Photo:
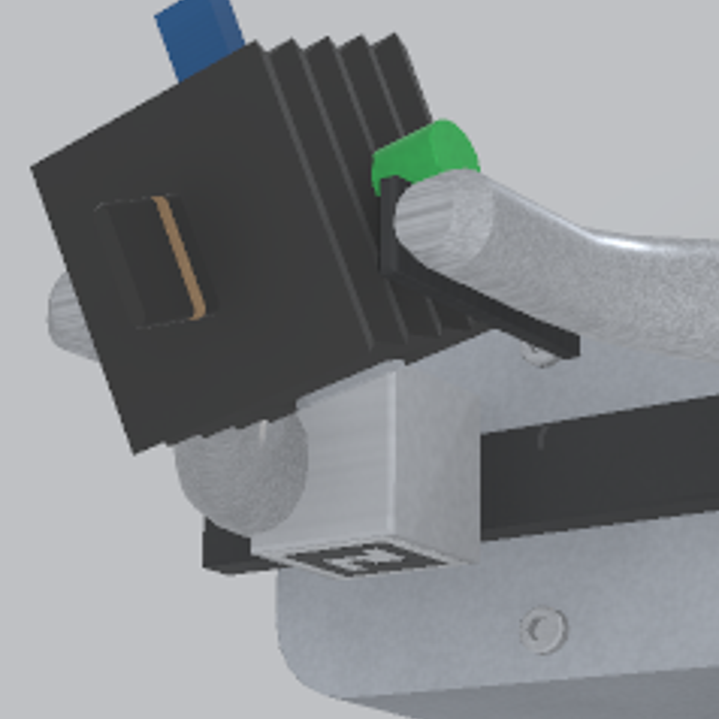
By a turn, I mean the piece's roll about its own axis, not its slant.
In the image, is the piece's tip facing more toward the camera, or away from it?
toward

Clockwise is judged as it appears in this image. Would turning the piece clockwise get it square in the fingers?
yes
